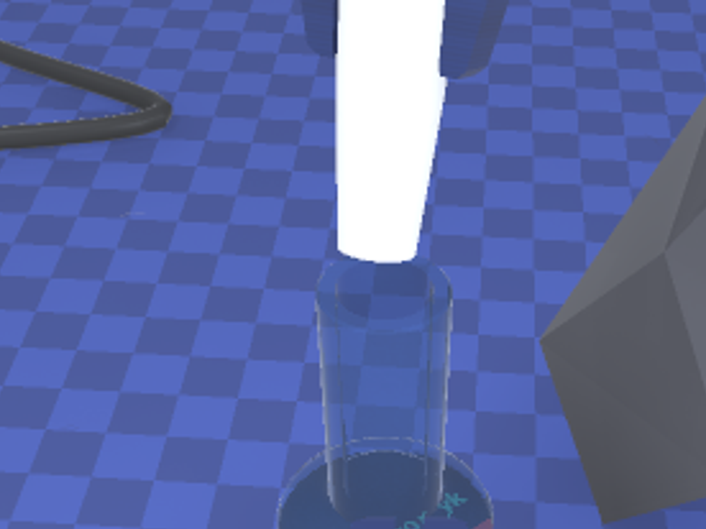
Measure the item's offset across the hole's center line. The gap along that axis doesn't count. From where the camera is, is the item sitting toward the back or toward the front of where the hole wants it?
front

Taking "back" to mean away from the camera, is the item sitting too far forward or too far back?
too far forward

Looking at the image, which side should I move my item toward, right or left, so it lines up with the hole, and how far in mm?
Right, 1 mm

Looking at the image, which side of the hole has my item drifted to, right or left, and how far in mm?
Left, 1 mm

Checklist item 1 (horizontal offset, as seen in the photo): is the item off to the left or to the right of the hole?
Left

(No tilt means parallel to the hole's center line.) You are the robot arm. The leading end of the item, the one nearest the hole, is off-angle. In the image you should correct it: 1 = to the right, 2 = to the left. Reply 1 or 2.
1

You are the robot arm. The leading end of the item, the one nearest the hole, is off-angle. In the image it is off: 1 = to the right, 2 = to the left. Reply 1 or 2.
2

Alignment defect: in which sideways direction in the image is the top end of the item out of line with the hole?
Right

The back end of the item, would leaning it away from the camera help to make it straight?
No

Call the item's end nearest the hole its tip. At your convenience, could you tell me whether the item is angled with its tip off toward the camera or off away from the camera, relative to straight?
Toward

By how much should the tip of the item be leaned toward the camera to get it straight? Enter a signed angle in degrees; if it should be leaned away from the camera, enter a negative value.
-19°
